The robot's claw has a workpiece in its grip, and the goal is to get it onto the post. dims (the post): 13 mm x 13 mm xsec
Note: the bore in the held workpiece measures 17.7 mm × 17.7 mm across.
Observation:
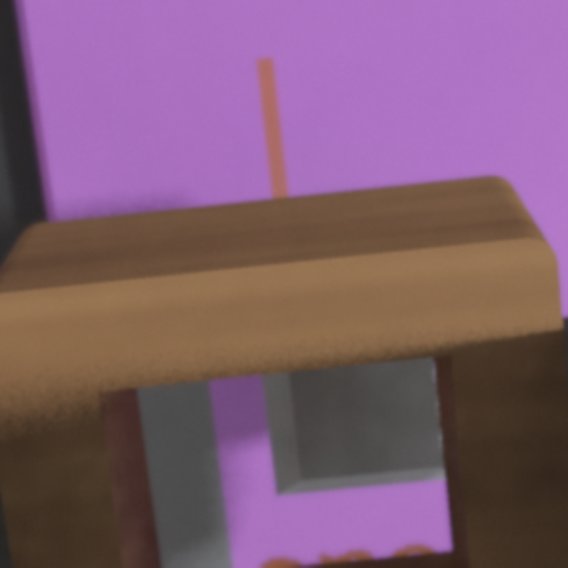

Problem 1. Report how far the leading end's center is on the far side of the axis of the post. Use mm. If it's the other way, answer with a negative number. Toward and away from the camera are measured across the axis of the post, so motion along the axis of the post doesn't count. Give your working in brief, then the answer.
Leading end at (291,430), post at (364,408)
Gap along the axis ≈ 6.3 mm
Pushed straight on, it lands at (291,387)
Its miss has a component of 25.3 px towards the camera
Scale that way ≈ 14.51 px/mm
Offset = 25.3 / 14.51 = 1.7 mm
Answer: -1.7
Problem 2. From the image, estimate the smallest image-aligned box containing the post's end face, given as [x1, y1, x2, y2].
[285, 333, 442, 480]
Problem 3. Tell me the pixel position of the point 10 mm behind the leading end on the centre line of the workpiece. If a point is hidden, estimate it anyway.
(292,511)
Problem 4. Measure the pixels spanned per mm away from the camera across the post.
14.5
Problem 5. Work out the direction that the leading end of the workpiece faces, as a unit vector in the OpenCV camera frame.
[0.01, -0.20, 0.98]
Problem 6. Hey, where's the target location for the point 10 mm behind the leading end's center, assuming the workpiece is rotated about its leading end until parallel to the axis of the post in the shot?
(291,512)
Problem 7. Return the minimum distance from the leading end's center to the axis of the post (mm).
5.0
